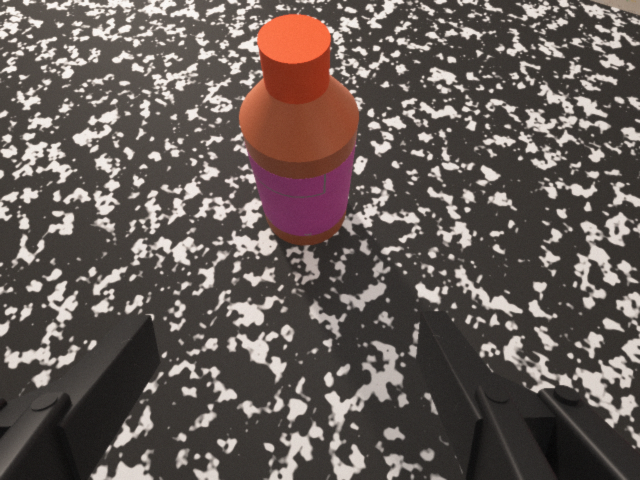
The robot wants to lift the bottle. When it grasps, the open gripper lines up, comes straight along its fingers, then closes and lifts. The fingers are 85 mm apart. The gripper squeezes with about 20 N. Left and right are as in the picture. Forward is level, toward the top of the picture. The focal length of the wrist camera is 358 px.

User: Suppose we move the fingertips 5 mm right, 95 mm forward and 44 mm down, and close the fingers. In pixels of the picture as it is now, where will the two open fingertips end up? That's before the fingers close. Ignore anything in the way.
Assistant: (232, 176) and (387, 174)

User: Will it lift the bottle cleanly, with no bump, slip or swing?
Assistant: Yes.

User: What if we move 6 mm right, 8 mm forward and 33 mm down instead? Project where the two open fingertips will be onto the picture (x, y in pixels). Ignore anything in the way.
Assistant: (207, 334) and (410, 331)

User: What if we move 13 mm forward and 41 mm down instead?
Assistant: (199, 324) and (391, 321)
